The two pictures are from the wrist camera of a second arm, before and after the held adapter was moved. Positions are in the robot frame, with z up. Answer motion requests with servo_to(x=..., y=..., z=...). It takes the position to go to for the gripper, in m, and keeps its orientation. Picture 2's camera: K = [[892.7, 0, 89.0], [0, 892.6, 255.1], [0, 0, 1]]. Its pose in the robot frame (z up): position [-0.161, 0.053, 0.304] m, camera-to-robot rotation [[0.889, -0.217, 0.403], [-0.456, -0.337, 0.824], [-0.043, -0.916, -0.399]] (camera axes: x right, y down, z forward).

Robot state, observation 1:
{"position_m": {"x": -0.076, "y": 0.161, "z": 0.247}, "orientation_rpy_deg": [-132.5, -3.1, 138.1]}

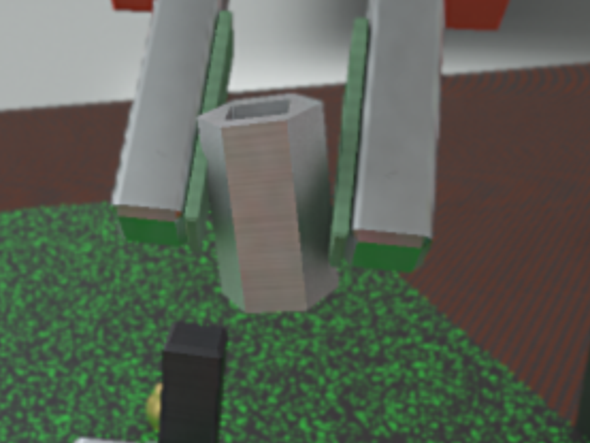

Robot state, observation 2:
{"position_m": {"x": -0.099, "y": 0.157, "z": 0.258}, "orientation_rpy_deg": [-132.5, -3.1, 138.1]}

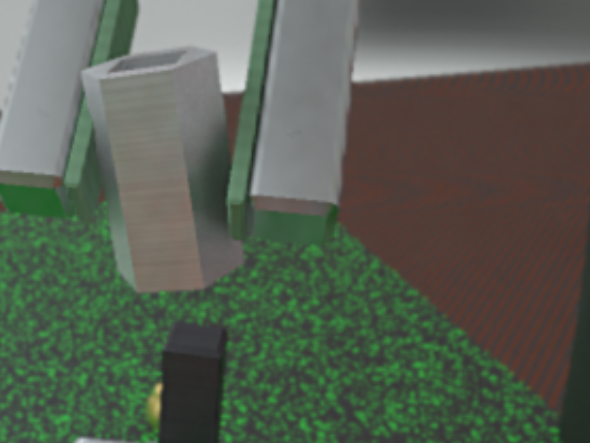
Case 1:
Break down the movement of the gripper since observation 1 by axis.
{"x": -0.023, "y": -0.004, "z": 0.011}

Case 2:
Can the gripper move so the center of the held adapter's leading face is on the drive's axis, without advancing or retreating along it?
servo_to(x=-0.096, y=0.156, z=0.258)

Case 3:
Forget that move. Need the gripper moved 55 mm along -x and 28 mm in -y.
servo_to(x=-0.154, y=0.129, z=0.258)
